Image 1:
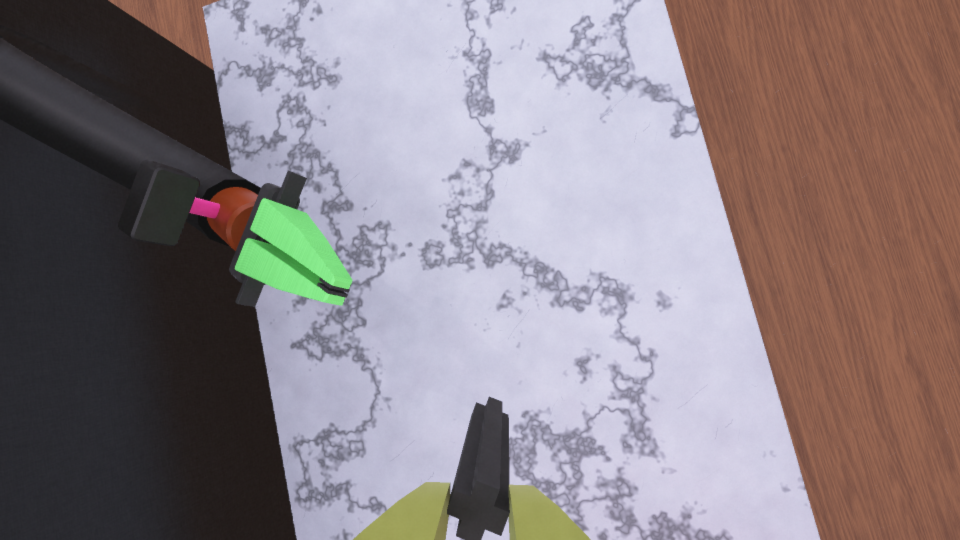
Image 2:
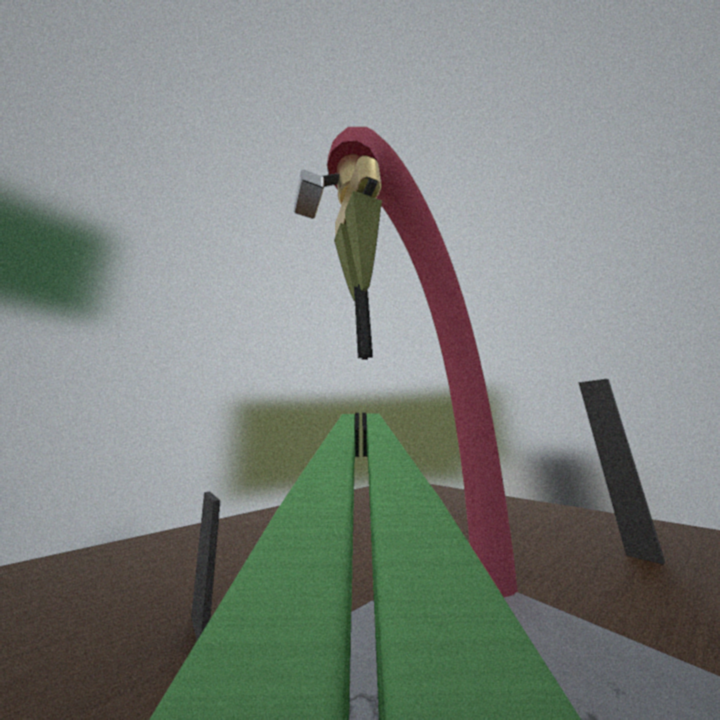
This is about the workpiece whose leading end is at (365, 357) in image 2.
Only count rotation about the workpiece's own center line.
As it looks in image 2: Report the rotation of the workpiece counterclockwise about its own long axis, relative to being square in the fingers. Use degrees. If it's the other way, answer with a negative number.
18.9
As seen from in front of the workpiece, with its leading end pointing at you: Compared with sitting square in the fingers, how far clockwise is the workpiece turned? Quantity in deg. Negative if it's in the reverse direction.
-18.9
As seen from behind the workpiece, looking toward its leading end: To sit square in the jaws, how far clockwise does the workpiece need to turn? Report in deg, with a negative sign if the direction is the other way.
-18.9
